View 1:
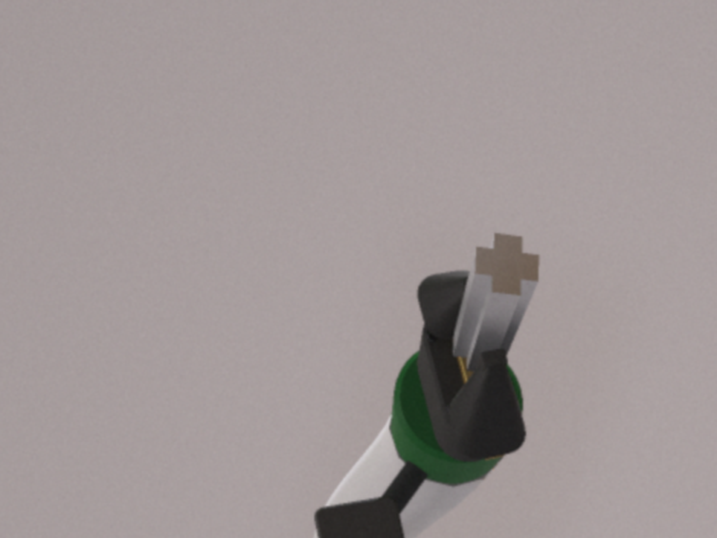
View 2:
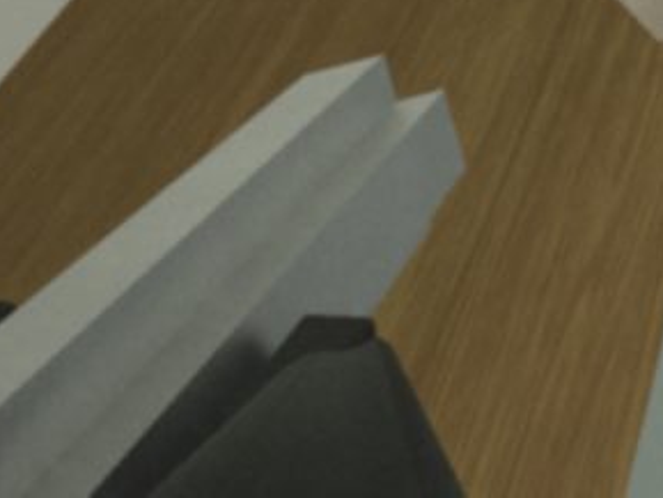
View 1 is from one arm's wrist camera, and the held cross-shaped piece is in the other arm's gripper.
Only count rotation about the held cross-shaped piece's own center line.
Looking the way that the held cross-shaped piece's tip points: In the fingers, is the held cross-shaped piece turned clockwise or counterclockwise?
counterclockwise

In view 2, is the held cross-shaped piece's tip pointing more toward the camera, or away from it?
away

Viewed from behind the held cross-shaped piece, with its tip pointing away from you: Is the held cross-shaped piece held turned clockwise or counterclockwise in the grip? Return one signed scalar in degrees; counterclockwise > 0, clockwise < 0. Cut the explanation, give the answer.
+17
